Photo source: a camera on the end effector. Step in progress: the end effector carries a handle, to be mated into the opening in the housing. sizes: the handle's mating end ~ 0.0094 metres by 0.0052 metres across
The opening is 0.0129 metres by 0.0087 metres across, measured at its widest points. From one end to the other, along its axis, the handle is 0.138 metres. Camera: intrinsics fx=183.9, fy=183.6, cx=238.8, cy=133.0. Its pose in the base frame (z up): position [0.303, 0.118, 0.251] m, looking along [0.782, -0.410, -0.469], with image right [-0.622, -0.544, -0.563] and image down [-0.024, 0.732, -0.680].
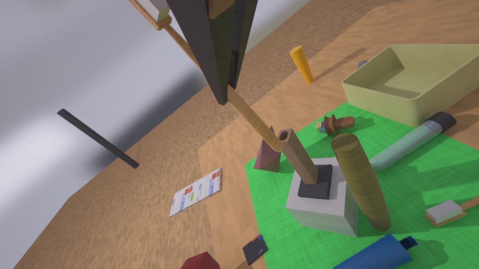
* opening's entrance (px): [283, 135]
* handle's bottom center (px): [281, 149]
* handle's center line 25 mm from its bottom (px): [260, 127]
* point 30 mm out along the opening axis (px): [268, 112]
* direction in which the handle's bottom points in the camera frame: [0.67, 0.68, 0.30]

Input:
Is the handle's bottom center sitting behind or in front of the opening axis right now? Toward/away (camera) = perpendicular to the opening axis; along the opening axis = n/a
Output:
in front

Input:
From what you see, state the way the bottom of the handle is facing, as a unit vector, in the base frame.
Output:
[-0.20, 0.01, -0.98]

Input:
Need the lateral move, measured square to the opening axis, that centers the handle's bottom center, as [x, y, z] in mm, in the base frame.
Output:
[21.0, -27.5, 0.0]

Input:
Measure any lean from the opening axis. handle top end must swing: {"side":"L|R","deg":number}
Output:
{"side":"R","deg":7}

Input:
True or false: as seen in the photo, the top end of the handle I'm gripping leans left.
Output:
True

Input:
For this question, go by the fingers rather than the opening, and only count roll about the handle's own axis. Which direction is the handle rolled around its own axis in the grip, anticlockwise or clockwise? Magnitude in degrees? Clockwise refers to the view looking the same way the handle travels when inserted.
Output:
Hard to tell from this view: somewhere between 30 degrees clockwise and 8 degrees anticlockwise. A closer look or another angle would help.

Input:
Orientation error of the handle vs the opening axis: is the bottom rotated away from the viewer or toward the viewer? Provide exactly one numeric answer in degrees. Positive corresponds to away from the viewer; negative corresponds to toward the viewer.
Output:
-9

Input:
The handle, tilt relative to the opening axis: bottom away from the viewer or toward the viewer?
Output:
toward

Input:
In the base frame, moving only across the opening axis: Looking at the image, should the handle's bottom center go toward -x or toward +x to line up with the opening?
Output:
+x

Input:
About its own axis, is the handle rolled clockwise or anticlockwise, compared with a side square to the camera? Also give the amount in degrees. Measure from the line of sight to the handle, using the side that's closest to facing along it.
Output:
Hard to tell from this view: probably between 28 degrees anticlockwise and 66 degrees anticlockwise. A closer look or another angle would help.

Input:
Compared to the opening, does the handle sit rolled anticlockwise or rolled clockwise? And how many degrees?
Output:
Unclear from this view: somewhere between 24 degrees clockwise and 14 degrees anticlockwise. I'd look again from closer, or from another side.
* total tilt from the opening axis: 12 degrees
